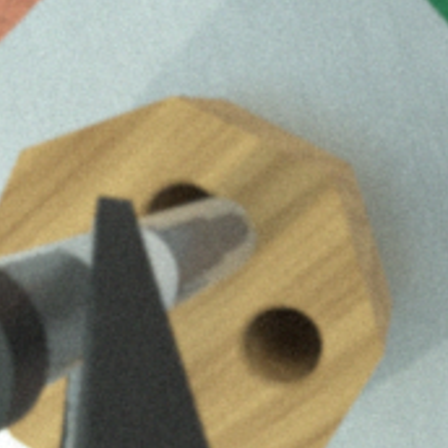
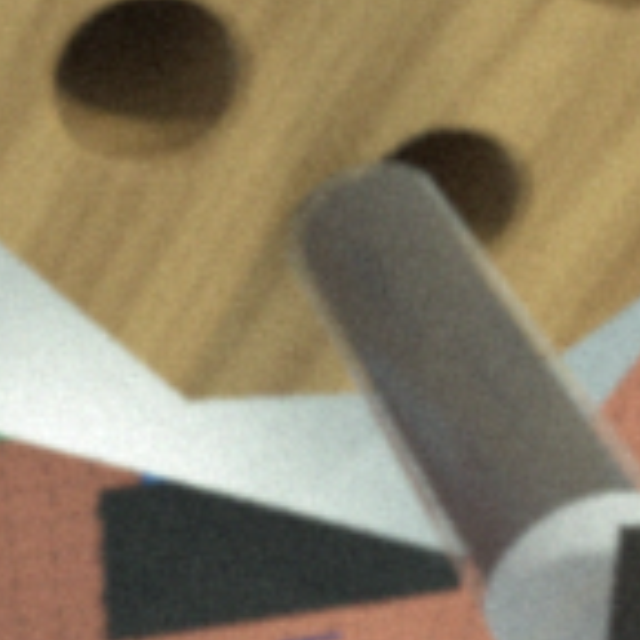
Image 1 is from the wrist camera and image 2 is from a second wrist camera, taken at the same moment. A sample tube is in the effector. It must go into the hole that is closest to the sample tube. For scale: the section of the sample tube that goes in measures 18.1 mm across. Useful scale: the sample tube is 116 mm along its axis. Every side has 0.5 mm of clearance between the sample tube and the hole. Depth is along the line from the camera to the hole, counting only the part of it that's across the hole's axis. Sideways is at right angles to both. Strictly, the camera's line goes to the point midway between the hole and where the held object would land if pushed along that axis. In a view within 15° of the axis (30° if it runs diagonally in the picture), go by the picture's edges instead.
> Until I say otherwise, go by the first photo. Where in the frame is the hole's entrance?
[182, 222]
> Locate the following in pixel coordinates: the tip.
[219, 235]
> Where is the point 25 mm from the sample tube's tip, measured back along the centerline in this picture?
[186, 250]
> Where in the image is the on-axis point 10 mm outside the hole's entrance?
[170, 228]
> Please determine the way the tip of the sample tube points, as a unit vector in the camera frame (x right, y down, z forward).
[0.40, -0.08, 0.91]
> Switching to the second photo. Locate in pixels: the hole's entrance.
[443, 207]
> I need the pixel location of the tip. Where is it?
[364, 229]
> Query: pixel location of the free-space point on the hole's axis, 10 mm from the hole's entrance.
[472, 253]
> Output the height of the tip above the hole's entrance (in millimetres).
1.7
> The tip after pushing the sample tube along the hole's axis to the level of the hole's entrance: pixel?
[359, 221]
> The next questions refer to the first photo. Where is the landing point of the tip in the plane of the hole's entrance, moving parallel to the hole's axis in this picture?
[220, 234]
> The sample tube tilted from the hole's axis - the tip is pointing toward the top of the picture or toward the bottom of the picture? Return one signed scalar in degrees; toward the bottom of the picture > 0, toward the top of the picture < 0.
2
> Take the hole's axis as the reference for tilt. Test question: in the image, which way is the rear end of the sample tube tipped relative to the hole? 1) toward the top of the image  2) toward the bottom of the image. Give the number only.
1
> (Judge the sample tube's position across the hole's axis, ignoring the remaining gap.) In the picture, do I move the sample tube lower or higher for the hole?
Move it higher in the picture.
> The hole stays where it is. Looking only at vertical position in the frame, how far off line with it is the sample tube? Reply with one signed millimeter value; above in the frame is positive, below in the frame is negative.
-6.7 mm
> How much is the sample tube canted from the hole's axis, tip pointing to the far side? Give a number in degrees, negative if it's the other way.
-2
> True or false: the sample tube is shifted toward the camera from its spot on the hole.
True
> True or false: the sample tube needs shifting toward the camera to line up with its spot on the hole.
False
